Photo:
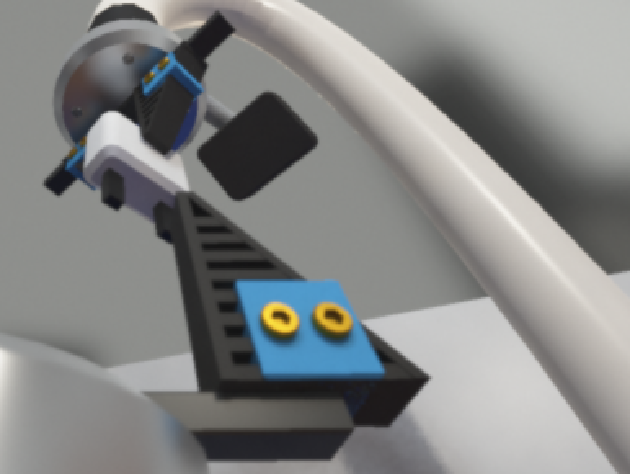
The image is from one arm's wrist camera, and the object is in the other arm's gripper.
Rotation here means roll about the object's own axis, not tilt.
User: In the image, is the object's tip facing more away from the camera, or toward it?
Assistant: toward

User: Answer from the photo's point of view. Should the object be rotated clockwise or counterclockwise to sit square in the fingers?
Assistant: clockwise

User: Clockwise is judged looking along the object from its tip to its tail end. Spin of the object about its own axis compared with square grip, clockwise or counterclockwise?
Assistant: counterclockwise
